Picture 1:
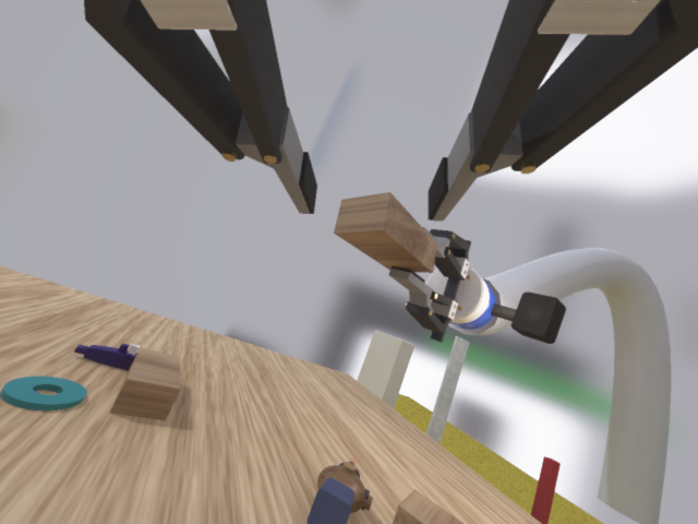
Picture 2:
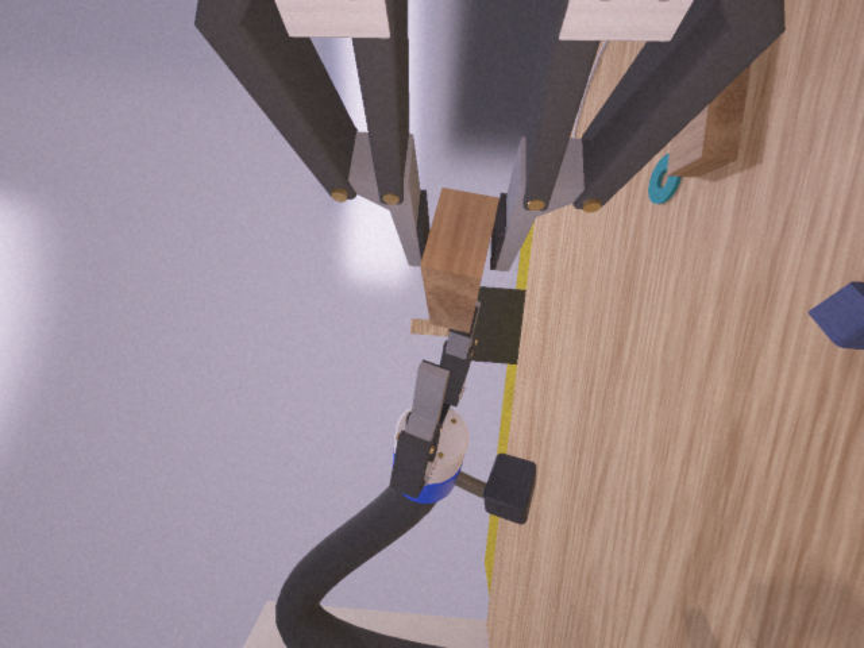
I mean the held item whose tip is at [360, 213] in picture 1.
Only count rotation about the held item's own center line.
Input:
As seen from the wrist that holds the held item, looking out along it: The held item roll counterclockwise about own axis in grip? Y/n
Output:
No

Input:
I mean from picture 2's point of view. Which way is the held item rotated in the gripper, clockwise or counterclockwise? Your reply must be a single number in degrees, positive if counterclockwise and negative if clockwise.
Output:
-9

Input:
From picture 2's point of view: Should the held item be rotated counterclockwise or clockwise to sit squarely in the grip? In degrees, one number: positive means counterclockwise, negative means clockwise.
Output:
9

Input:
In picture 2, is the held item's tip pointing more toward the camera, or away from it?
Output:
Away
